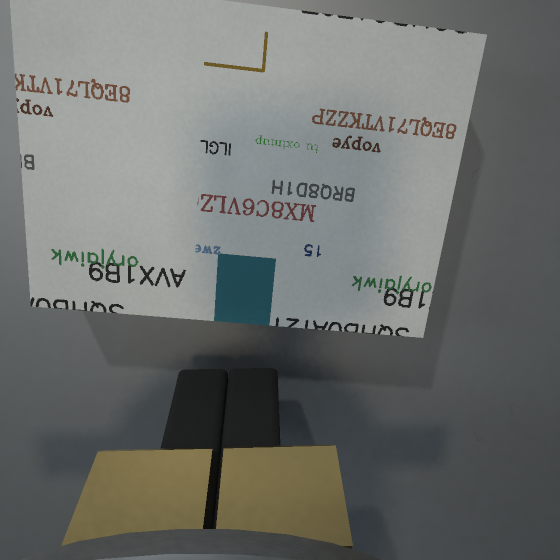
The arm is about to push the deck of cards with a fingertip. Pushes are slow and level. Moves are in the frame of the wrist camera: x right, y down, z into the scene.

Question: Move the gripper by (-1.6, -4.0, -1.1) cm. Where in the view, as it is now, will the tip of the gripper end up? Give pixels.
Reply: (160, 244)

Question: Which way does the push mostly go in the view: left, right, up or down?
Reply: up

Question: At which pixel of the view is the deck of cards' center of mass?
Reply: (245, 179)

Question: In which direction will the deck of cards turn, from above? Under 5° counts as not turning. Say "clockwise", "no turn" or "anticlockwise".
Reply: clockwise

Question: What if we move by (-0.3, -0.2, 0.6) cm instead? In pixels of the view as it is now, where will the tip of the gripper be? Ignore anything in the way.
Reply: (224, 382)
